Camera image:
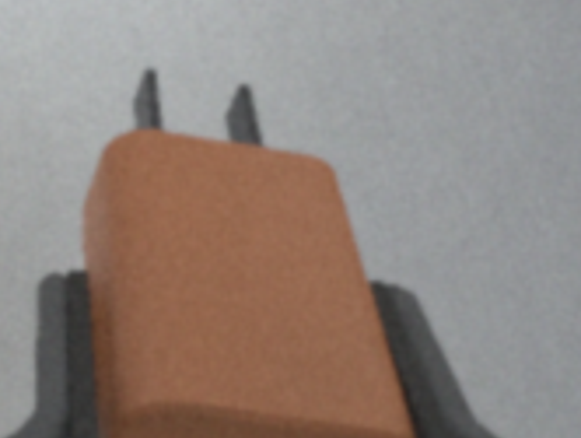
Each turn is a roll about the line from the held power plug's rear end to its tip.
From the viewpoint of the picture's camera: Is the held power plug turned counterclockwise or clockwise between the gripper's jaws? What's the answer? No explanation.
Clockwise

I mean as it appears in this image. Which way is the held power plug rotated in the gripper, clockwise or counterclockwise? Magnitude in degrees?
Clockwise, 10 deg
